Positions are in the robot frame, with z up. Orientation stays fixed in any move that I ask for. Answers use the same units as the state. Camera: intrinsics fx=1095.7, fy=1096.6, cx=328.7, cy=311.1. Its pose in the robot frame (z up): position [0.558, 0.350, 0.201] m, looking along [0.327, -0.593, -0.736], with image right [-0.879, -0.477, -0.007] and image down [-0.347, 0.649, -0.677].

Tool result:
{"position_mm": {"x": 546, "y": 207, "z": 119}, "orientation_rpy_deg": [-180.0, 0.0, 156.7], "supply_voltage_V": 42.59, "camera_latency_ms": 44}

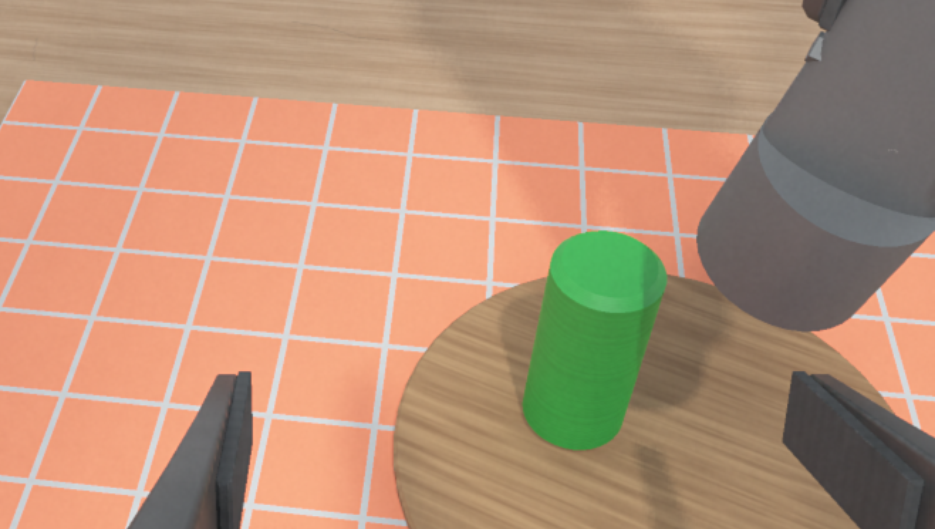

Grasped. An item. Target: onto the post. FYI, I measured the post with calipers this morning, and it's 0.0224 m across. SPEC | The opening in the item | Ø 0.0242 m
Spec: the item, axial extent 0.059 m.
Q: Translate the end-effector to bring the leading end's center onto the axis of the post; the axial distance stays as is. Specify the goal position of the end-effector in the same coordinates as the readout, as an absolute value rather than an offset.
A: {"x": 574, "y": 197, "z": 119}

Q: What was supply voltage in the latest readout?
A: 42.59 V
